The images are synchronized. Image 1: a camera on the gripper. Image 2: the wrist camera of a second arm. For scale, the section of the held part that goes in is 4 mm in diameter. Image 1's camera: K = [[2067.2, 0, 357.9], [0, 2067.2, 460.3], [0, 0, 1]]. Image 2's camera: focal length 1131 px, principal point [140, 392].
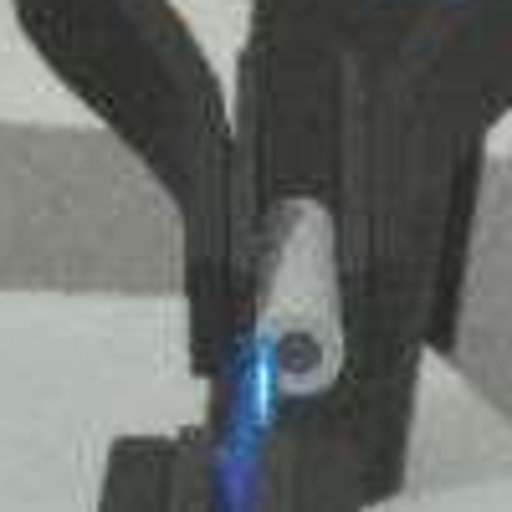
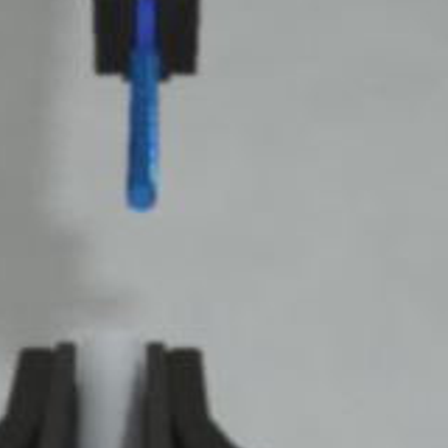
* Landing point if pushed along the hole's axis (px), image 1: [259, 278]
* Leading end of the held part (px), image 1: [255, 356]
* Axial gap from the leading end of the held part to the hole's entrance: 18.6 mm
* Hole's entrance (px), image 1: [298, 353]

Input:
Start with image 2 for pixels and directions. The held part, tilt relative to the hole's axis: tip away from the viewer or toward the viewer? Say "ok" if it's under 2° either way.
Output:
ok

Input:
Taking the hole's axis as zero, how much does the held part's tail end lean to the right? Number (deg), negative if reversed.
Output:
1
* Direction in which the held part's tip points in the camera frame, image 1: [-0.01, -0.41, 0.91]
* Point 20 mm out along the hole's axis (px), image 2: [114, 232]

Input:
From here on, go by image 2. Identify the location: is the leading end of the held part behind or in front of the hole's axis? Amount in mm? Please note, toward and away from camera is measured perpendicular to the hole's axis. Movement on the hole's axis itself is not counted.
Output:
In front, 7.0 mm
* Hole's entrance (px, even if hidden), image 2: [112, 351]
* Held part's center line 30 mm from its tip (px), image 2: [145, 53]
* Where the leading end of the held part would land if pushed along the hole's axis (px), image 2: [141, 312]
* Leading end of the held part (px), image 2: [141, 201]

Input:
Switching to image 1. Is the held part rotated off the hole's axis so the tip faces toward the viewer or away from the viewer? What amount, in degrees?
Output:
0°

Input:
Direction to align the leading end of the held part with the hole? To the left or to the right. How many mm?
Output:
Right, 3.6 mm

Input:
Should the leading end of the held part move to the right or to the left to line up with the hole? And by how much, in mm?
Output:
Right, 3.6 mm
